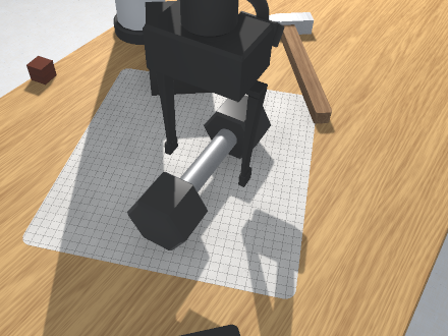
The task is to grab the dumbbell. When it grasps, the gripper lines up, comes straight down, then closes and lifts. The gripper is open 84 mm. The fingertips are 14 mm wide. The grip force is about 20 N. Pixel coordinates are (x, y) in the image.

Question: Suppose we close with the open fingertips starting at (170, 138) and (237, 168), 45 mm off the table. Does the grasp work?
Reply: No
